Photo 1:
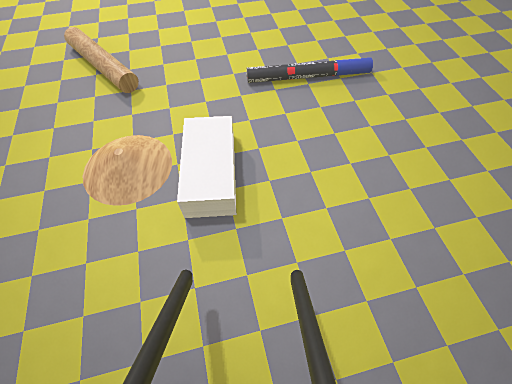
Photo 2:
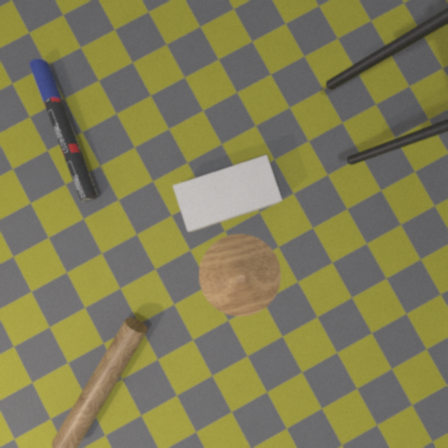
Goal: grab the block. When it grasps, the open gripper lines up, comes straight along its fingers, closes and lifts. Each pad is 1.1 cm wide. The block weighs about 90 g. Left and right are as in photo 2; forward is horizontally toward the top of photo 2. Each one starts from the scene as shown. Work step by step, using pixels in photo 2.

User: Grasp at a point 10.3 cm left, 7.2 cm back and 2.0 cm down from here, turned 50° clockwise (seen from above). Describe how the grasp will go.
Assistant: Open fingertips: (198, 236) and (235, 184)
Their height above the table: 1.8 cm
Way in: a finger hits the block at (252, 188).
Answer: A finger hits the block on the way in.

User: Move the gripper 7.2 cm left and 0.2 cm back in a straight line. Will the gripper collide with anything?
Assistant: Path of the gripper's tip: (338, 123) to (253, 125)
Height above the table: 3.8 cm to 3.8 cm
Nothing is in the way.
Answer: No
